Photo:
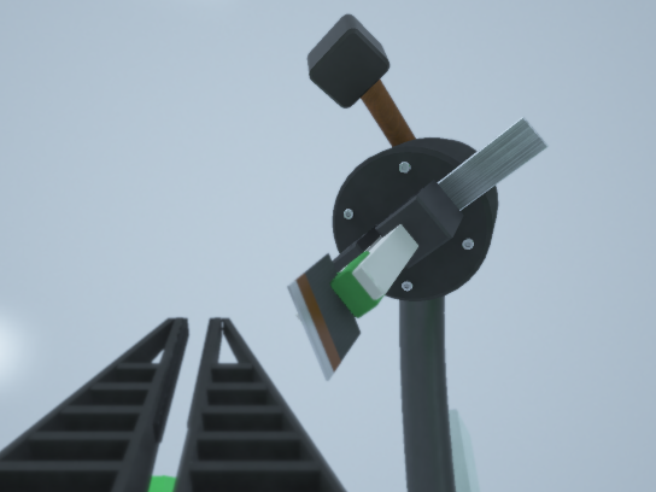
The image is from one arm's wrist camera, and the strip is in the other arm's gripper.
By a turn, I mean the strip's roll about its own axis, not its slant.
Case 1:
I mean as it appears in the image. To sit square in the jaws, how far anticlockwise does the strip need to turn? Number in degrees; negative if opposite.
19
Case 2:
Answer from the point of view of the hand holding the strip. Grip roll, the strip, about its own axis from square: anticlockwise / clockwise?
Anticlockwise
